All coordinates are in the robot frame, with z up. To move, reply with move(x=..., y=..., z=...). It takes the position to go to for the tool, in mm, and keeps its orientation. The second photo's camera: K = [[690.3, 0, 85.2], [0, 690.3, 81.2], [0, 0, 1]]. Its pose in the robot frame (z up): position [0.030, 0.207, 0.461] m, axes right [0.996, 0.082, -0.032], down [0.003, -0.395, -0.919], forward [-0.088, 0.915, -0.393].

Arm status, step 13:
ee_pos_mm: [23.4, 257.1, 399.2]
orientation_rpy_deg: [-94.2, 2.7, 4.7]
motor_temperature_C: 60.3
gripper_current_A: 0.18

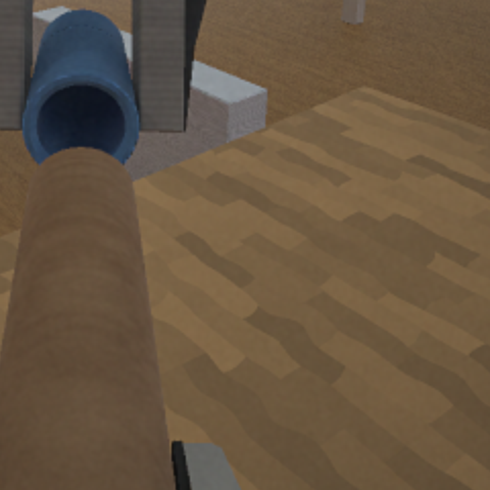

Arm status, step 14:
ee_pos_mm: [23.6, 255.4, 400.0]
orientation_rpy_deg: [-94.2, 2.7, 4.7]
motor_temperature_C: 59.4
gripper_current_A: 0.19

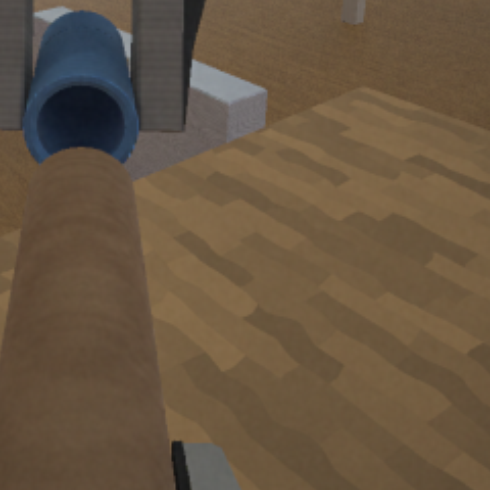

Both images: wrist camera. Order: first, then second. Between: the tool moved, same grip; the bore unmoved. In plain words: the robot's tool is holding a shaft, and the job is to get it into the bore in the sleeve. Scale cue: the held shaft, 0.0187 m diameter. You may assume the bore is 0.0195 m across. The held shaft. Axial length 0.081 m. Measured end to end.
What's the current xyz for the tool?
[23.6, 255.4, 400.0]

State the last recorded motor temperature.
59.4 C

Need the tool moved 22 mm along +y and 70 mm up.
move(x=23.6, y=277.4, z=470.0)
